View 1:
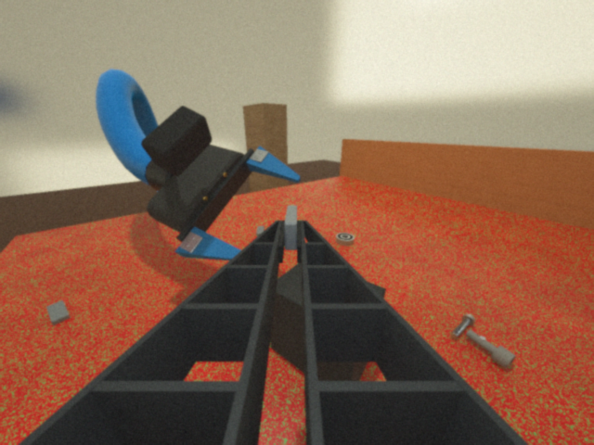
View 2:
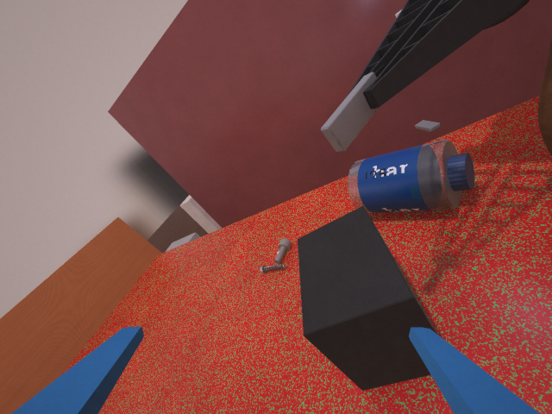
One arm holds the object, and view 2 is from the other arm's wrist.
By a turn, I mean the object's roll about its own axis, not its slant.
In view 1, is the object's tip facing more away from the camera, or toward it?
away
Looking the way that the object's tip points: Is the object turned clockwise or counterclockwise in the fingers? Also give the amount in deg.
0 deg
